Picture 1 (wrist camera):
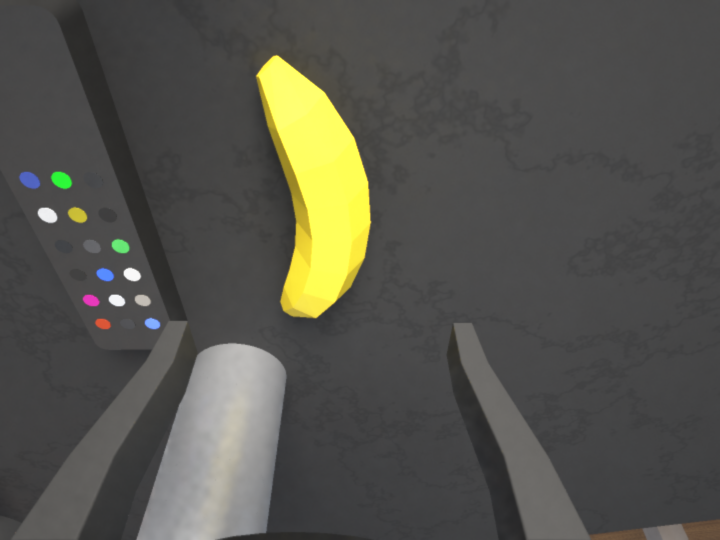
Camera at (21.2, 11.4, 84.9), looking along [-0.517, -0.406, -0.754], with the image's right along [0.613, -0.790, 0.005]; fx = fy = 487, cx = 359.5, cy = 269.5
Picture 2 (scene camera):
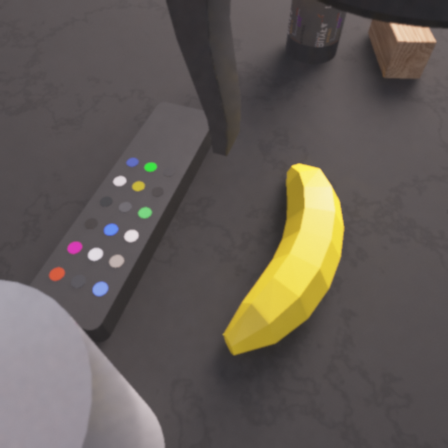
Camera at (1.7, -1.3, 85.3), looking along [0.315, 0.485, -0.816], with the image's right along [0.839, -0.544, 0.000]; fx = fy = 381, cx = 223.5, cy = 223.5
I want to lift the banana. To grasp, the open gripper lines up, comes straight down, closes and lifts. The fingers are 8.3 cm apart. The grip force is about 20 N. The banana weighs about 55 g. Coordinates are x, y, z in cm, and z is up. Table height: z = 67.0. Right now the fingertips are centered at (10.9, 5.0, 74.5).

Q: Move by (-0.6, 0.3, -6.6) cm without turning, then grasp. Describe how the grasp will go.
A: It's held firmly, and lifts cleanly.

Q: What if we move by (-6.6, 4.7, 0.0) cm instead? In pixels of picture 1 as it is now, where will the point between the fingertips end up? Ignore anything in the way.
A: (105, 382)

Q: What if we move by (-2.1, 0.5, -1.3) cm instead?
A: (278, 334)

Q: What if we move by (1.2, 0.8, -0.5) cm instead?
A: (323, 296)
